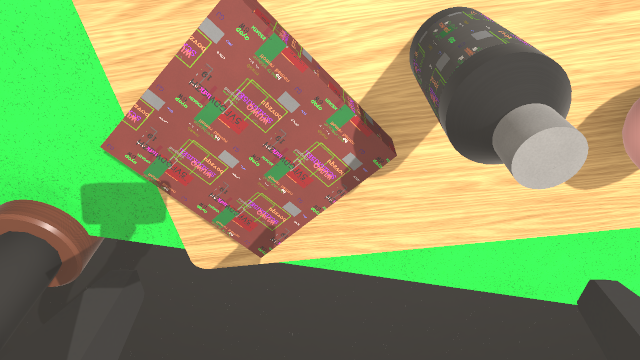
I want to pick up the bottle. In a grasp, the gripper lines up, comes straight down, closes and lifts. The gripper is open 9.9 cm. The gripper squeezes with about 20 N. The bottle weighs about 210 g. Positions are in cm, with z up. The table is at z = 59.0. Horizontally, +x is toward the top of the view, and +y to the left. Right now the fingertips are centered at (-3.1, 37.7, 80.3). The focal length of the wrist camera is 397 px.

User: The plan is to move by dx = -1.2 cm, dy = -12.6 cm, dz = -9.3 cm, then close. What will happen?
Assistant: A finger hits the bottle on the way in.

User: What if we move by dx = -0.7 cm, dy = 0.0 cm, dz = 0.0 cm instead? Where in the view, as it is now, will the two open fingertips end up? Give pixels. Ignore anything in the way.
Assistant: (147, 300) and (571, 309)

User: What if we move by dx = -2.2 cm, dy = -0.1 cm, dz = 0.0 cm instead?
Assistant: (164, 340) and (553, 348)

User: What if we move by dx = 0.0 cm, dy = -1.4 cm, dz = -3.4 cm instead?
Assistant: (233, 192) and (569, 199)

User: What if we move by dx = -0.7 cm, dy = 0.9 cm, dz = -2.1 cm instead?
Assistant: (143, 242) and (500, 249)

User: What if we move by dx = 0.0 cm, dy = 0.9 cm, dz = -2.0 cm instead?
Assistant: (137, 223) and (510, 231)

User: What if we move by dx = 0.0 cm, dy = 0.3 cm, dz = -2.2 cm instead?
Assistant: (161, 217) and (527, 225)
